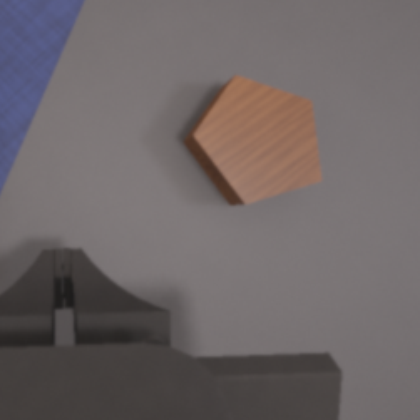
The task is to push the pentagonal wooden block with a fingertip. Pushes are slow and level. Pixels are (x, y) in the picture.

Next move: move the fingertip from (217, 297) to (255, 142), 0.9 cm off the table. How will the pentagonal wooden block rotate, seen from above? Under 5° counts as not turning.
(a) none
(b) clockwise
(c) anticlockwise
a
